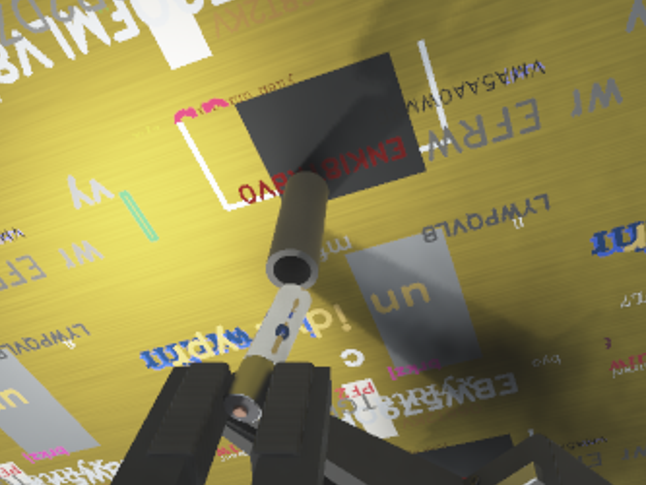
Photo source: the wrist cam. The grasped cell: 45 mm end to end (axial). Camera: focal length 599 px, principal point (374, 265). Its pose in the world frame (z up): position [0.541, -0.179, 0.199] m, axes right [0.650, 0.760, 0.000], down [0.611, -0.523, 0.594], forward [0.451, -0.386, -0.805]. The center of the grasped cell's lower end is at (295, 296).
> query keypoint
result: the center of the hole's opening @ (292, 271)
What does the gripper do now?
Swing the grasped cell's back end 11 deg right and 3 deg closer to the camera, pivoting on its tip. Move the grasped cell 2 mm left and 3 mm closer to the camera. Then guide it straight in.

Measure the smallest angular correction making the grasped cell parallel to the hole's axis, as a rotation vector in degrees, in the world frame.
[-9, 7, 0]

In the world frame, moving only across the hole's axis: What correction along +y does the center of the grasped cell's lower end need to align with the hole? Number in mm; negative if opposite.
1

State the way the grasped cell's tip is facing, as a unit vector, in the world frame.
[0.12, 0.15, -0.98]

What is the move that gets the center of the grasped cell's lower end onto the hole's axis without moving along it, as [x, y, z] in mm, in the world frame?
[-3.9, 1.4, 0.0]

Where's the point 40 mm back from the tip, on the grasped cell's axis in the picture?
(247, 396)

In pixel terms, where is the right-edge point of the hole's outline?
(310, 274)

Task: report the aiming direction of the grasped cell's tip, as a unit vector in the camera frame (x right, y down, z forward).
[0.20, -0.59, 0.78]

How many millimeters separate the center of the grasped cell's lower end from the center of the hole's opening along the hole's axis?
8 mm

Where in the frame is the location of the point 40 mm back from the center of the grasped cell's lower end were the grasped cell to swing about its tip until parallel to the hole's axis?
(277, 398)

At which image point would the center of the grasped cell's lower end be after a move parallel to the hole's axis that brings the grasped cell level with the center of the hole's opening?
(297, 280)
